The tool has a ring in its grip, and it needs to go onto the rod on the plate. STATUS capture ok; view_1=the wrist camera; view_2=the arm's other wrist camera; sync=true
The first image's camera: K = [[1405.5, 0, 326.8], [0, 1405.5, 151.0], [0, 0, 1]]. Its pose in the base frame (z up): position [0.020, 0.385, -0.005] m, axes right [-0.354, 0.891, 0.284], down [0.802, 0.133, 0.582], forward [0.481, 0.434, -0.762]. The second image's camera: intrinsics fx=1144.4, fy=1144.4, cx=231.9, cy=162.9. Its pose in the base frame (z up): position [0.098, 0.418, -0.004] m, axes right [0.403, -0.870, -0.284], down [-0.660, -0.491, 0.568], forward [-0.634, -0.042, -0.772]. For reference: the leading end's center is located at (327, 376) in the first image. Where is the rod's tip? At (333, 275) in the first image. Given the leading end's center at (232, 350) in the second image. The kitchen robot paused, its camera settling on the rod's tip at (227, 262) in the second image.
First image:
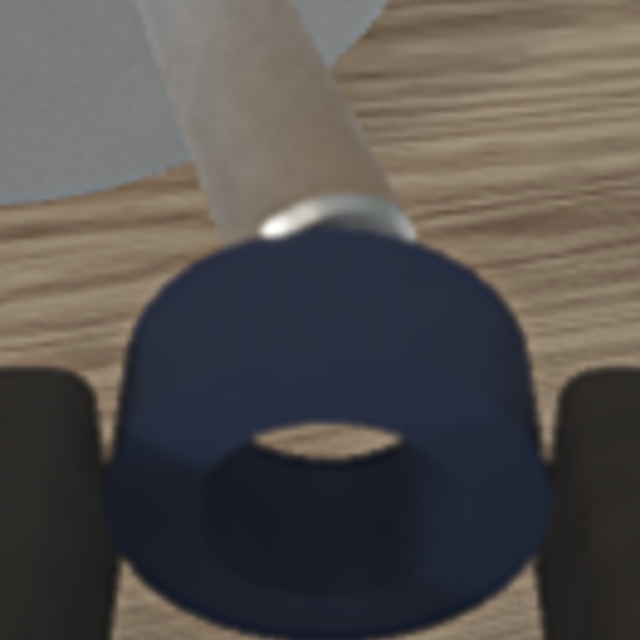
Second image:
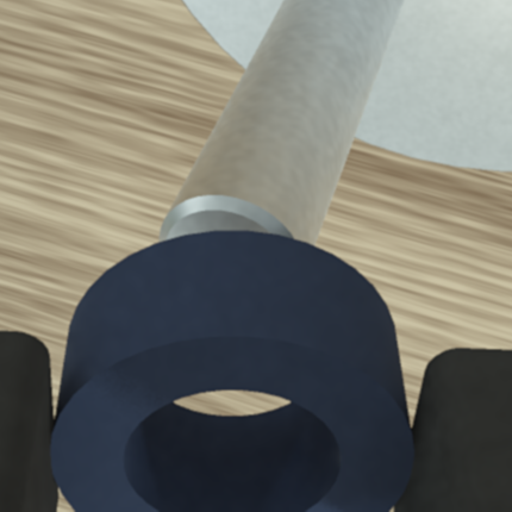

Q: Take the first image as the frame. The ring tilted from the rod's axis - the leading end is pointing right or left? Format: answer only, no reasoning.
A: Right
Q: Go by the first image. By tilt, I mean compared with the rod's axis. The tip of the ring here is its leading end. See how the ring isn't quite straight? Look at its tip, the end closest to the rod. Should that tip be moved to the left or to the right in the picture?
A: Left
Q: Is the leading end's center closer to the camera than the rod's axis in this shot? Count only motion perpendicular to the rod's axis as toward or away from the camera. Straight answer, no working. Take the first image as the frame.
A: Yes
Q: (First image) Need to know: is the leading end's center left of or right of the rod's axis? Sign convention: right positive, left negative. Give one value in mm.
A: -1.9
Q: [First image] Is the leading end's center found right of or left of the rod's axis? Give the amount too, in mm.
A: 1.9 mm left
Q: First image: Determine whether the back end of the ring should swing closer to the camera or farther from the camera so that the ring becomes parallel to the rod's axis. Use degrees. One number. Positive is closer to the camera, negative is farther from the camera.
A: -5
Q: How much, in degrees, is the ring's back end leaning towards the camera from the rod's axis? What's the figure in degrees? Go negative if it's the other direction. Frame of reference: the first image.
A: +5
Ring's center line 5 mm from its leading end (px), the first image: (327, 473)
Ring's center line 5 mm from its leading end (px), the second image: (232, 429)
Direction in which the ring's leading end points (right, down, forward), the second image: [0.00, -0.61, 0.80]
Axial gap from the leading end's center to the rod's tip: 6.0 mm
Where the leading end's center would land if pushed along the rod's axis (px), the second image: (263, 274)
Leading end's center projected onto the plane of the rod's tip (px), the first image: (288, 281)
